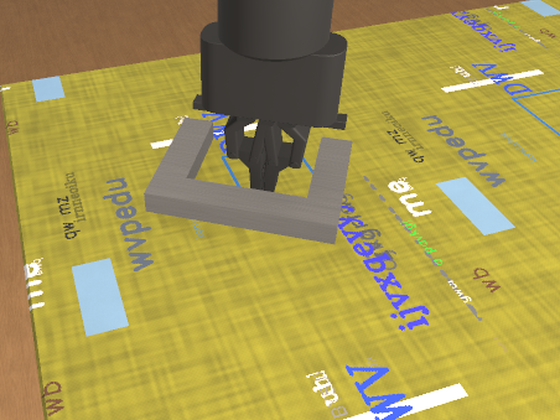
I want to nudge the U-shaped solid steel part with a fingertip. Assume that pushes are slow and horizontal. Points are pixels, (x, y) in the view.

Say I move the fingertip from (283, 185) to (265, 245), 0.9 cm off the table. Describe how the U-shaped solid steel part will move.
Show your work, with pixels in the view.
In the view, it goes mostly down.
The center of mass is at (249, 184).
The push's line passes right of the center of mass.
Pushing down, right of the center of mass, turns it clockwise.
Answer: It slides, and turns clockwise by about 20° (seen from above).
